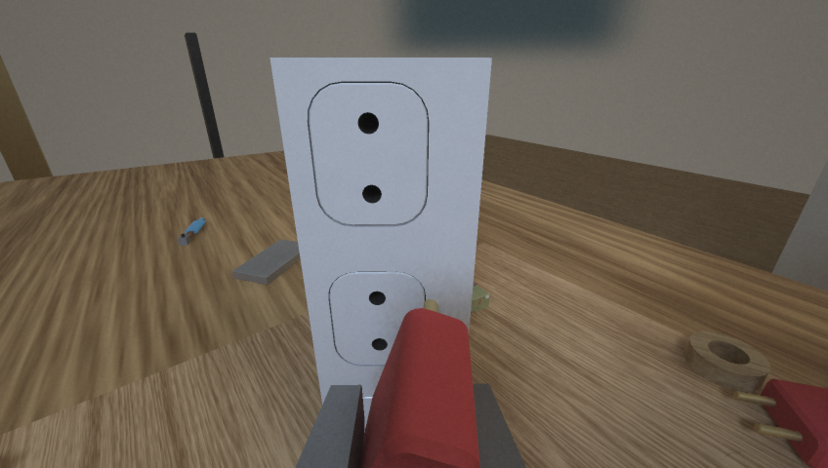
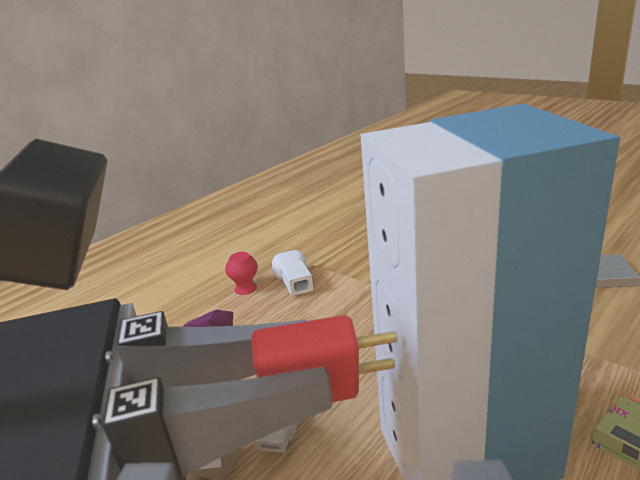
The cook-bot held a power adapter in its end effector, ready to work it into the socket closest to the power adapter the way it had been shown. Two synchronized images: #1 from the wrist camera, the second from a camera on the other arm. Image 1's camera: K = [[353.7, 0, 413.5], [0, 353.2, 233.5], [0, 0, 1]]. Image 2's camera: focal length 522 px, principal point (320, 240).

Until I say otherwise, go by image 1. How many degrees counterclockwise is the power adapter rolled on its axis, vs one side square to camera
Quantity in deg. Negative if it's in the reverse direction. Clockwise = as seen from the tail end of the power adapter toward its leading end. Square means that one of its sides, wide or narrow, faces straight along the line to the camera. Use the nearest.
-14
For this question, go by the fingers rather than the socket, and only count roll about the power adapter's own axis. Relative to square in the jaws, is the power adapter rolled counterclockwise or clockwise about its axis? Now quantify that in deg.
18 degrees clockwise
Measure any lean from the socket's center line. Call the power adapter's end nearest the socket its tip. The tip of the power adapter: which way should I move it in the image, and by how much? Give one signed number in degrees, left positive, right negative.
5°
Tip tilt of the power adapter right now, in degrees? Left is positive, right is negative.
-5°
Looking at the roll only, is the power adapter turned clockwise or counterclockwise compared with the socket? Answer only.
Clockwise
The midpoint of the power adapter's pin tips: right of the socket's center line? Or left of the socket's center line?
Right
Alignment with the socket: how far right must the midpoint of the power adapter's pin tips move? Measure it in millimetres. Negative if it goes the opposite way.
-14.0
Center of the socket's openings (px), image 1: (378, 322)
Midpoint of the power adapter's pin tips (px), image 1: (421, 326)
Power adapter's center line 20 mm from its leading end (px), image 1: (416, 374)
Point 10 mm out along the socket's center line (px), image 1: (375, 343)
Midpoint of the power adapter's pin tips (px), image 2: (395, 350)
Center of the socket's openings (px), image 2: (389, 328)
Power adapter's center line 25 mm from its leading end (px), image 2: (333, 360)
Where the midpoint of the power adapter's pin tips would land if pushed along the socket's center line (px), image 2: (401, 348)
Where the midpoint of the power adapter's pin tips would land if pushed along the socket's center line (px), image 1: (420, 321)
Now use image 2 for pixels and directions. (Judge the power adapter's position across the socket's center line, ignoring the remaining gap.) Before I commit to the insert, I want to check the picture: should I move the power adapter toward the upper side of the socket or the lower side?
Move it toward the upper side in the picture.
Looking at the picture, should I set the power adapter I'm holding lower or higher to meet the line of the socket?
higher
